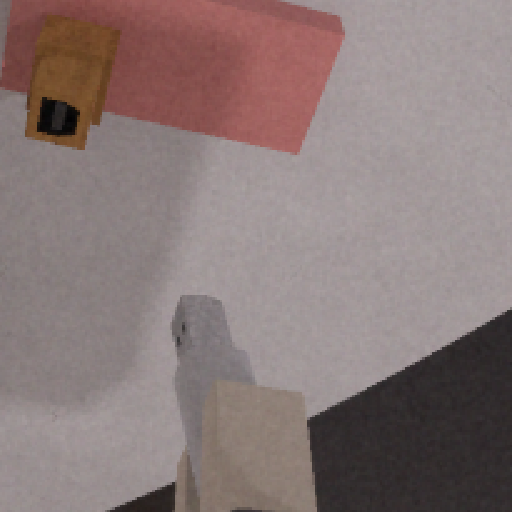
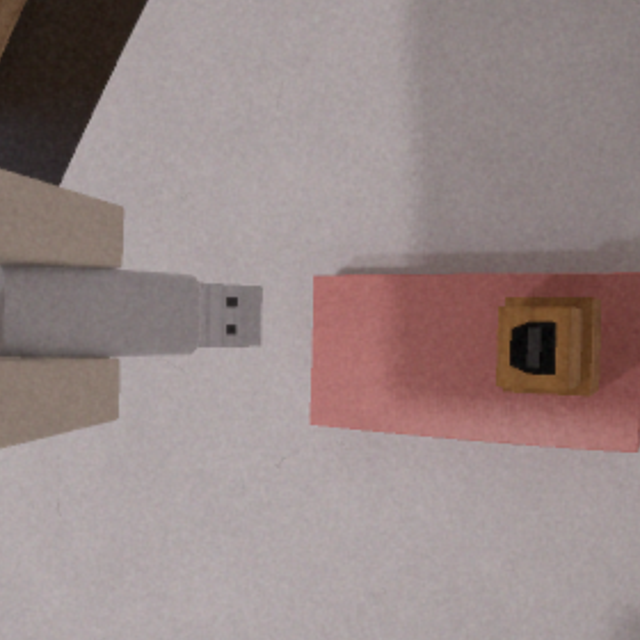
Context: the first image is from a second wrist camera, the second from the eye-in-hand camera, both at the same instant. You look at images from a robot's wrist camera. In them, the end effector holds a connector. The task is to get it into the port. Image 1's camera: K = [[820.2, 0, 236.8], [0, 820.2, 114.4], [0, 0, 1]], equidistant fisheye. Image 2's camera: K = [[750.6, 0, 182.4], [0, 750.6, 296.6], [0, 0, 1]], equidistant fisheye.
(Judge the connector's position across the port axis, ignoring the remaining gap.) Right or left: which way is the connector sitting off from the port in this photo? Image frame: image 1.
right
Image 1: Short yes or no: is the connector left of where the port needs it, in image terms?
No
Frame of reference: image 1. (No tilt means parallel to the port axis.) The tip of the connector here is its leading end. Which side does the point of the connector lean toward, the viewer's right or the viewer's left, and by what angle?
The viewer's left, 12.4°
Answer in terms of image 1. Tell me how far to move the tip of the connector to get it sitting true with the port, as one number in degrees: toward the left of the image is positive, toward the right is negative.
-12.4°
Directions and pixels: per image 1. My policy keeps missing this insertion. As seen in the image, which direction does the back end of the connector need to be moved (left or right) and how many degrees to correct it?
Left, 12.4 degrees
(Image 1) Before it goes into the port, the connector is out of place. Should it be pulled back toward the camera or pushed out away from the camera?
Pulled back
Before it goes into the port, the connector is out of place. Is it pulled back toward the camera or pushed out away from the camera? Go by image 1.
Pushed out
